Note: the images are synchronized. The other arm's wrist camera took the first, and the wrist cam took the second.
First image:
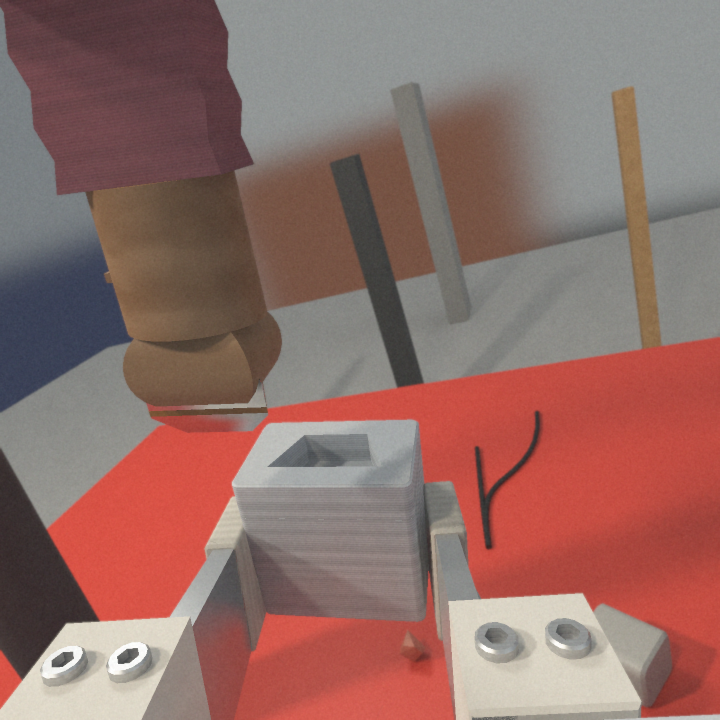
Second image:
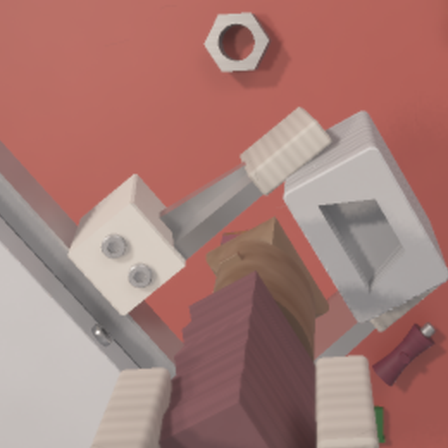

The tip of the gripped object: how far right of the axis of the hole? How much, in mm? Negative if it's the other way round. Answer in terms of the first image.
-15.8
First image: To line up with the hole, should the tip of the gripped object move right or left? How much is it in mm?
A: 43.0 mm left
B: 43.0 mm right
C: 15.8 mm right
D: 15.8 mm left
C
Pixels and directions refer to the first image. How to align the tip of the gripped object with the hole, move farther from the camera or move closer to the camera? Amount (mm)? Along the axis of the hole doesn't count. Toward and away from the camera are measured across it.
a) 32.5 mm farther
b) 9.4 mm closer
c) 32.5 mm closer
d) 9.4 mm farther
d
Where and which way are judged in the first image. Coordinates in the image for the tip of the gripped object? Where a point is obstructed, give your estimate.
(225, 423)
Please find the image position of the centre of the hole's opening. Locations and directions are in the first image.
(329, 449)
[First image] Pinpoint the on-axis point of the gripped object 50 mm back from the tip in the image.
(125, 49)
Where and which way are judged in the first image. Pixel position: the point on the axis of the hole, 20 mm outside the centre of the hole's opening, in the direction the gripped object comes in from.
(312, 350)
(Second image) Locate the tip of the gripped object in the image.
(270, 256)
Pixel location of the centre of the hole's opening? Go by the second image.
(367, 237)
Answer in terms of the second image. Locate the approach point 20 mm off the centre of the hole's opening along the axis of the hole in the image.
(374, 278)
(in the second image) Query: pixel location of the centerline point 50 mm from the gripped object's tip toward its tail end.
(254, 400)
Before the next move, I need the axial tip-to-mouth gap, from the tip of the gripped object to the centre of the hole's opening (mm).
15.2 mm
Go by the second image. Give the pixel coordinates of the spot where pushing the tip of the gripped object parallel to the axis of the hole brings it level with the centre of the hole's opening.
(273, 227)
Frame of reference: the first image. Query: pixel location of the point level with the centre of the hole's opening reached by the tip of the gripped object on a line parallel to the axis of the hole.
(246, 502)
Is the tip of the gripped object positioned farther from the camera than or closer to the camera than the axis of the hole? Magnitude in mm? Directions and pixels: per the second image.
closer, 2.8 mm
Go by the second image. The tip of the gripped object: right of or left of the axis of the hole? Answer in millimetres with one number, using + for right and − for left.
-18.2
